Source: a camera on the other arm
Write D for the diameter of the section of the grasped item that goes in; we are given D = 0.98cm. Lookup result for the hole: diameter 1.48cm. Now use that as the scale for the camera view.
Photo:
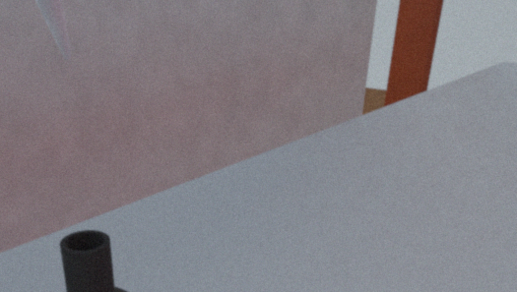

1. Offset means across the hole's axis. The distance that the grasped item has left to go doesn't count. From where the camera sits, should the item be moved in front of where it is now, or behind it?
behind

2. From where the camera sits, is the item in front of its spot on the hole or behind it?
in front
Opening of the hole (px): x=84, y=241
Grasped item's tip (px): x=68, y=59
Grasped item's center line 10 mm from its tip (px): x=57, y=24
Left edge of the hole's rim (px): x=65, y=243
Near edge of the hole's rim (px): x=86, y=250
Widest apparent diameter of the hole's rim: 40 px
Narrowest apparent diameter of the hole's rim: 18 px
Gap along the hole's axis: 66.1 mm
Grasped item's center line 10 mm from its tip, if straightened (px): x=64, y=23
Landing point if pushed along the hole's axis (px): x=90, y=253
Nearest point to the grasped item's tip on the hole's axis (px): x=62, y=55
